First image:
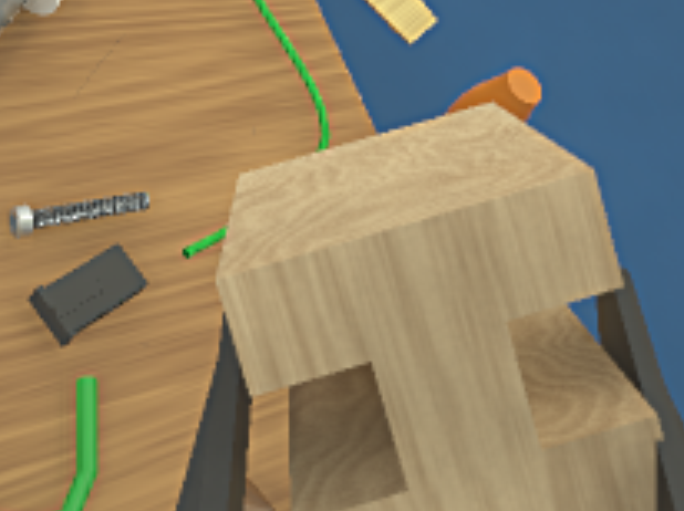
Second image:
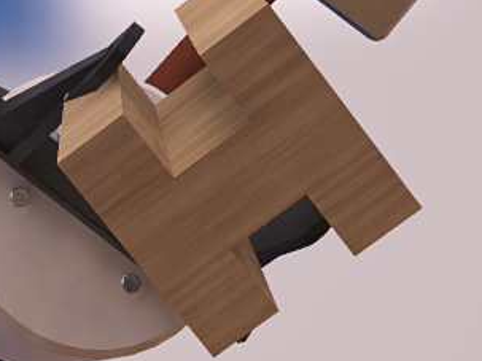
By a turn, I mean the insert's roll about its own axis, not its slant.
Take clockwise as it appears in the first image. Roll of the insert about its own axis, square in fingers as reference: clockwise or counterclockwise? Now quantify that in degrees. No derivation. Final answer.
Counterclockwise, 14°
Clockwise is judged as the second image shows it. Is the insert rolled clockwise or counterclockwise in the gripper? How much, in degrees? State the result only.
Clockwise, 14°
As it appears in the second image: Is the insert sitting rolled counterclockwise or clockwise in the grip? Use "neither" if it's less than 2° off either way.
Clockwise
